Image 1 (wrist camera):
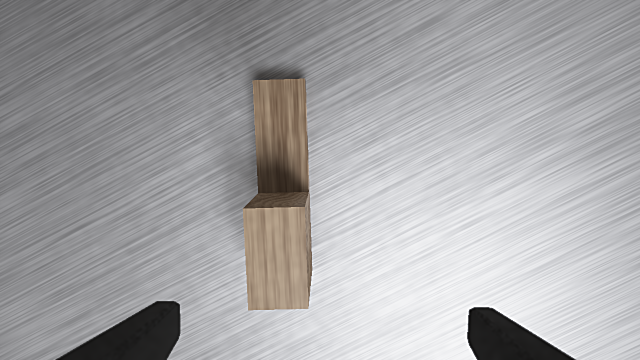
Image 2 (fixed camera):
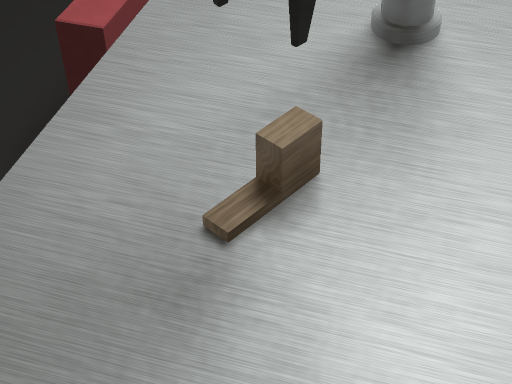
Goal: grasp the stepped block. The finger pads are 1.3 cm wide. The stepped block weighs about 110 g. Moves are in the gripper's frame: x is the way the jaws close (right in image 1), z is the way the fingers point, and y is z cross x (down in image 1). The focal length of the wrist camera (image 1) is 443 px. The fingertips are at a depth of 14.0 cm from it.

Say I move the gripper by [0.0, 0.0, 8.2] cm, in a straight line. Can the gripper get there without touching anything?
Yes

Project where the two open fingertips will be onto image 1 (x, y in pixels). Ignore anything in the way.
[233, 248] and [415, 251]

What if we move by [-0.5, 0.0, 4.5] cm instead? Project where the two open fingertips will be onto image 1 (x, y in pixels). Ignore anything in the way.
[203, 271] and [420, 275]

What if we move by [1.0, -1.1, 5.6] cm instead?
[243, 240] and [450, 243]

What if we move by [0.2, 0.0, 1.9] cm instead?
[204, 296] and [458, 301]

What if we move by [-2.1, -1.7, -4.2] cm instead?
[21, 327] and [435, 335]
